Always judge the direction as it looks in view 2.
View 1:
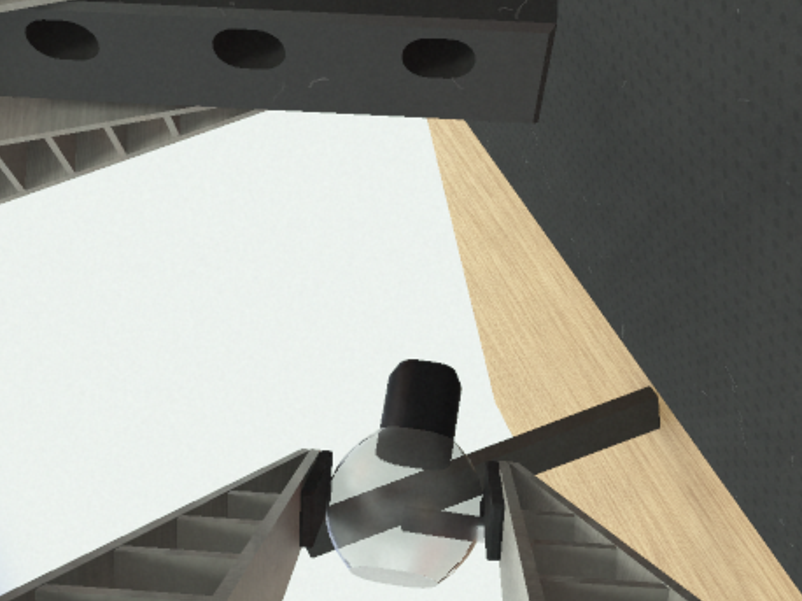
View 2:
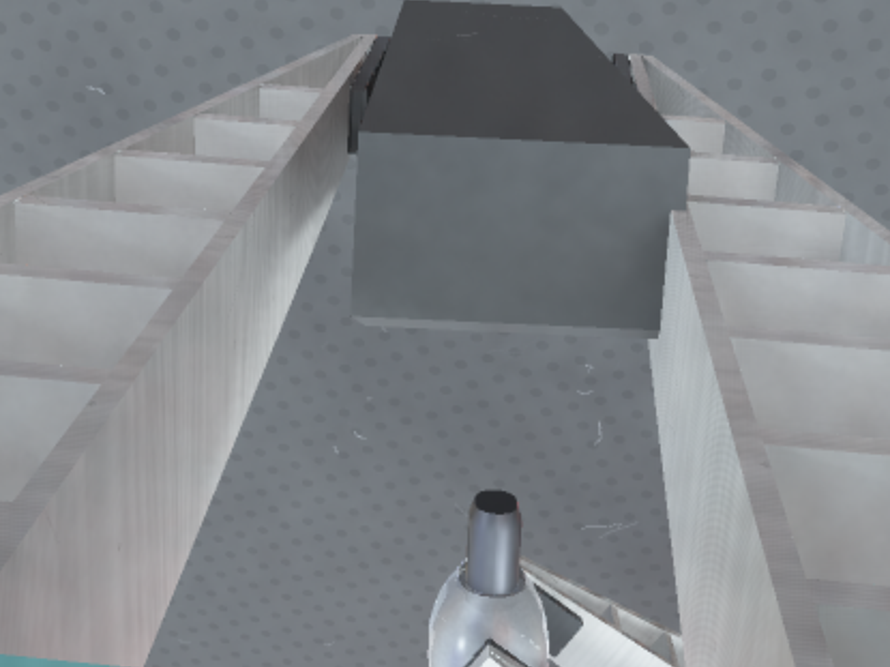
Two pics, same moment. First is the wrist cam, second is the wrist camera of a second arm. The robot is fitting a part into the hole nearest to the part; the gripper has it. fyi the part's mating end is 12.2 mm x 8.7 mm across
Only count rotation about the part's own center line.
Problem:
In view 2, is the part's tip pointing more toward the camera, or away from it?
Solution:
toward
